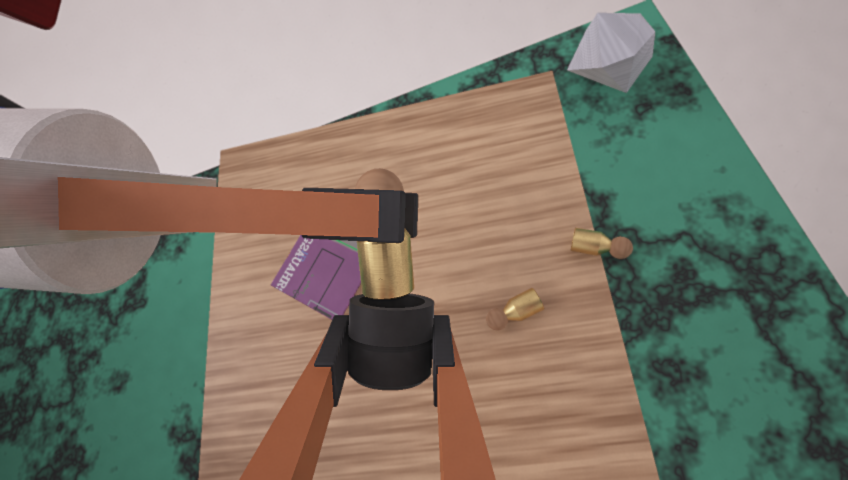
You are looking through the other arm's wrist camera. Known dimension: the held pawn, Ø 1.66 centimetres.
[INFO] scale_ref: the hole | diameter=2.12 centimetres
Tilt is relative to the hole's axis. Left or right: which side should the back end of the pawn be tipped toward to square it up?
Right
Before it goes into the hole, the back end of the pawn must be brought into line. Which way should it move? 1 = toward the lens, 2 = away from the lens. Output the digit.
2
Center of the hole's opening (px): x=392, y=300
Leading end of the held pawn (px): x=388, y=290
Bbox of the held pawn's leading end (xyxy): [364, 282, 412, 299]
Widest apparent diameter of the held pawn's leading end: 49 px
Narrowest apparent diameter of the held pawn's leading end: 16 px
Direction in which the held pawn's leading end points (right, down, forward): [0.07, 0.97, 0.23]
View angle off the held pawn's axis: 70.9 degrees
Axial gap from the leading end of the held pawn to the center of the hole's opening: 3 mm
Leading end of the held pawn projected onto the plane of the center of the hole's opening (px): x=388, y=301
